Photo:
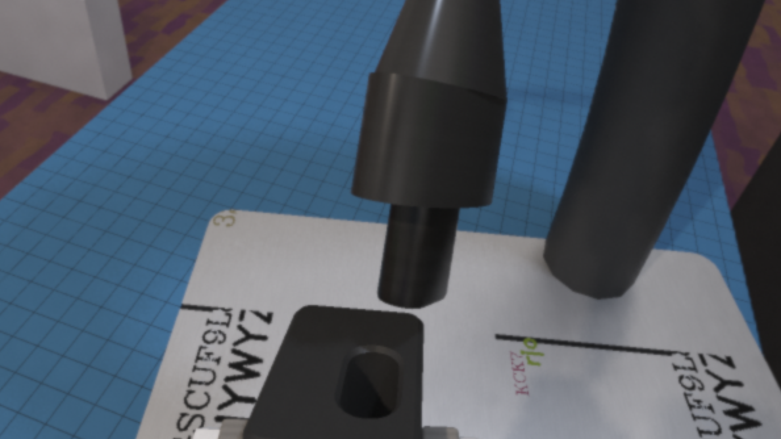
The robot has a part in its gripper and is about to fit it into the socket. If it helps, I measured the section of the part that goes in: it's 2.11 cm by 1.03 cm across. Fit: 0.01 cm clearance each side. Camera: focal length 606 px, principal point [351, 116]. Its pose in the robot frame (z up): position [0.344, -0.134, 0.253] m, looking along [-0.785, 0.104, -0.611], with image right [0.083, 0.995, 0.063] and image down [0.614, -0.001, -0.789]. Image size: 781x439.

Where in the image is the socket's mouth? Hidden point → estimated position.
[371, 378]
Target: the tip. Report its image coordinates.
[412, 297]
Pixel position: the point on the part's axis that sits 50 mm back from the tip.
[447, 65]
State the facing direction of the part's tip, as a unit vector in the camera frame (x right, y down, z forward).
[-0.15, 0.99, -0.01]
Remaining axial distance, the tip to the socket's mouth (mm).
10.5 mm
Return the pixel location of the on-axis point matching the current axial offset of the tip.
[372, 329]
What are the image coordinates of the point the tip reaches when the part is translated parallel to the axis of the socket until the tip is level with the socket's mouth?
[410, 341]
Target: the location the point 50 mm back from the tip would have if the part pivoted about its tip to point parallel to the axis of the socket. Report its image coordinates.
[422, 62]
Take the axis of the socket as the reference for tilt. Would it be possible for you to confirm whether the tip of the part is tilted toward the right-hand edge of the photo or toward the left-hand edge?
It is tilted toward the left-hand edge.
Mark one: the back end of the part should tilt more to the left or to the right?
left
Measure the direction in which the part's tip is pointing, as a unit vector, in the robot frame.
[0.60, -0.15, -0.78]
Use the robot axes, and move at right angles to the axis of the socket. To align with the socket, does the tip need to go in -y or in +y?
-y
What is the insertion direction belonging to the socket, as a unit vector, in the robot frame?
[0.45, 0.00, -0.89]
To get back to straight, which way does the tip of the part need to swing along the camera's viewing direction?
Away from the camera
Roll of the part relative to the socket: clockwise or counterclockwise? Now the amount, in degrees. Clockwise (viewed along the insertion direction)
Clockwise, 26°
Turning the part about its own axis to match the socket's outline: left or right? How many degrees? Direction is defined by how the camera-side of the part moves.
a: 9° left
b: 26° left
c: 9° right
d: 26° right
d
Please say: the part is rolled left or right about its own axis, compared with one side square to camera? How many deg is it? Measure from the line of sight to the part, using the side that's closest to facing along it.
Left, 24°
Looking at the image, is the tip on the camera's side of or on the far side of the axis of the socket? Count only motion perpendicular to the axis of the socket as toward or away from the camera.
Far side
